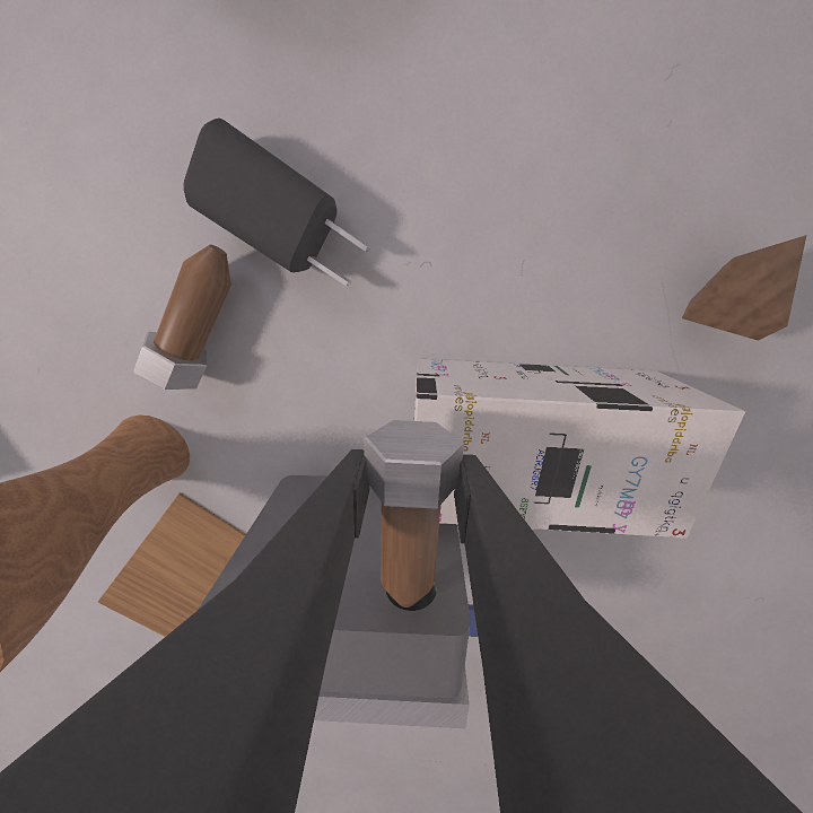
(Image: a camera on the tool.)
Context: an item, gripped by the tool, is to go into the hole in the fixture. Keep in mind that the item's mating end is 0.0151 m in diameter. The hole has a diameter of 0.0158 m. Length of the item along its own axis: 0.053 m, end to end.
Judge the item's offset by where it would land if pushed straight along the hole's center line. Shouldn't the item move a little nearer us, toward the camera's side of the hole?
No
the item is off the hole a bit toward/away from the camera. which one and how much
toward, 5.2 mm
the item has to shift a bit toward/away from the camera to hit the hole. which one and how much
away, 5.2 mm
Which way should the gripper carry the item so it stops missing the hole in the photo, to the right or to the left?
It should carry it to the right.
